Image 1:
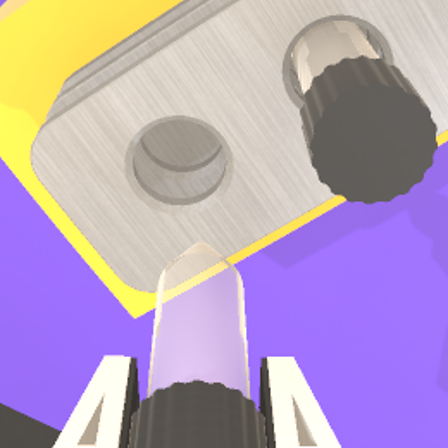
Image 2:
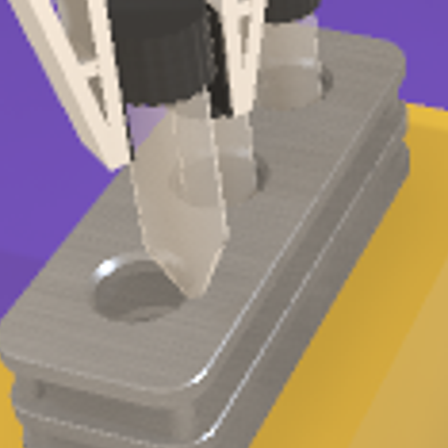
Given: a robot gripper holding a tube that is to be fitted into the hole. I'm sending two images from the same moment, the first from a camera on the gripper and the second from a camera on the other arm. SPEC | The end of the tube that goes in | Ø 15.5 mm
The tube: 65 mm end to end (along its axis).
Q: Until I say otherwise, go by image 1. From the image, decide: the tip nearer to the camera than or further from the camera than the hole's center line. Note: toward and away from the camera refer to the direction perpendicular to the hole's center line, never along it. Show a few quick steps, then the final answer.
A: Image 1: tip at (201, 250), hole at (178, 166)
Image 2: tip at (194, 291), hole at (140, 285)
Let g be the gap along the axis, d the offset away from image 1's camera, and s the offset to the right in image 1
s ≈ 5.2 mm
In image 1 it looks 16.0 mm out along the axis: 0.42 g + 0.91 d - 0.04 s = 16.0
In image 2 it looks -3.1 mm out along the axis: 0.75 g - 0.63 d + 0.22 s = -3.1
Solving: g = 6.7 mm, d = 14.7 mm
Answer: further
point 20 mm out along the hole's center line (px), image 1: (174, 214)
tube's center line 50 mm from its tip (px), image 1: (198, 423)
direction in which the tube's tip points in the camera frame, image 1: [-0.02, -0.38, 0.93]
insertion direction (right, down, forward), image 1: [-0.02, -0.38, 0.93]
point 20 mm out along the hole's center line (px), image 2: (125, 209)
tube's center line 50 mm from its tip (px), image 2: (160, 81)
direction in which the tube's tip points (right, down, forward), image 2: [-0.02, 0.77, 0.64]
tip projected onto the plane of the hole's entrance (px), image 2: (198, 316)
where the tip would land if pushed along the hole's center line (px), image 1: (201, 233)
